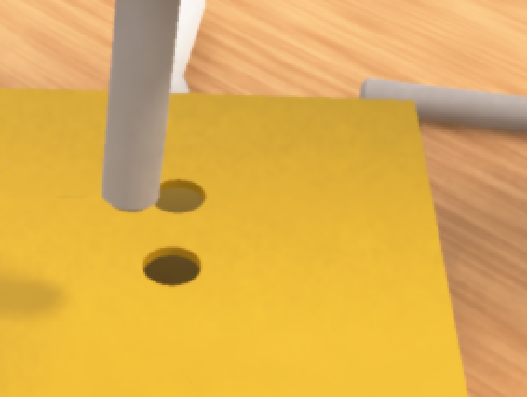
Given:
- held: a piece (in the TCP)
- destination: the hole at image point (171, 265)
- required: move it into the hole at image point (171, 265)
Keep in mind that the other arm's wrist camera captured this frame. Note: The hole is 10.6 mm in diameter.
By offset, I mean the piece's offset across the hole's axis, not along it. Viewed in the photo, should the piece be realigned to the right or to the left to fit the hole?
Right

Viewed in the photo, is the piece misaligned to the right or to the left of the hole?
Left

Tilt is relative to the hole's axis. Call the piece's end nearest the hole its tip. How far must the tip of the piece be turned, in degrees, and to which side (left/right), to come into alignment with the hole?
6 degrees, right

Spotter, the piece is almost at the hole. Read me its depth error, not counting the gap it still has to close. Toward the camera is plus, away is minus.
+10 mm

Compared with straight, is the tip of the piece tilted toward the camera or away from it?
The tip is tilted 5° toward the camera.

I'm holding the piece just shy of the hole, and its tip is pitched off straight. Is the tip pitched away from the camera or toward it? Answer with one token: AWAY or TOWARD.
TOWARD

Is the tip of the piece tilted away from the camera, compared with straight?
No
